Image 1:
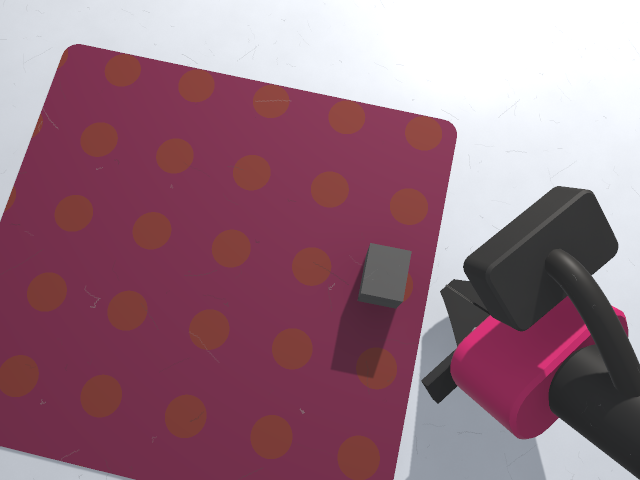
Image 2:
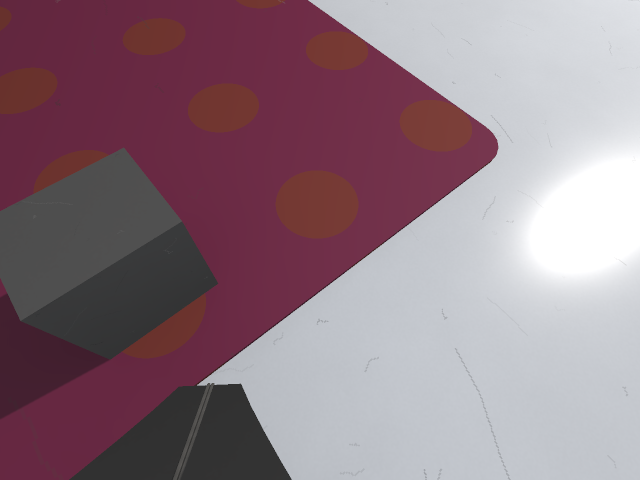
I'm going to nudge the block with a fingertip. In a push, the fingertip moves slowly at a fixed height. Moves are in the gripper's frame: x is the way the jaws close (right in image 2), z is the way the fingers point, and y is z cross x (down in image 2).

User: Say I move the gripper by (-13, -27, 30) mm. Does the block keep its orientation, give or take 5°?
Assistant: No
